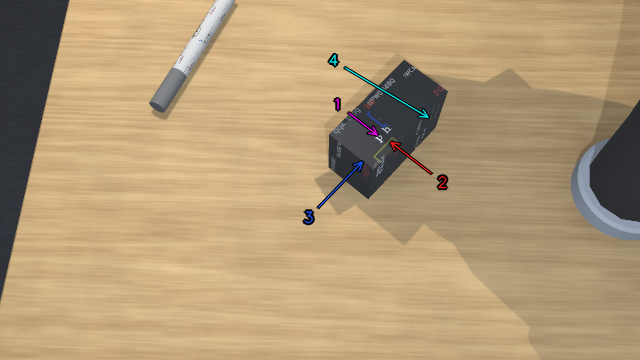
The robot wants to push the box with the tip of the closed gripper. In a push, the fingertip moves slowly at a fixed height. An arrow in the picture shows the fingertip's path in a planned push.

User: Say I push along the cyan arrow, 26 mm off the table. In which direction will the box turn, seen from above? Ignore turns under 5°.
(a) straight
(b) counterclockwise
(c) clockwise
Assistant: c

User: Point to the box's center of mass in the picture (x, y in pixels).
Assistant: (385, 130)
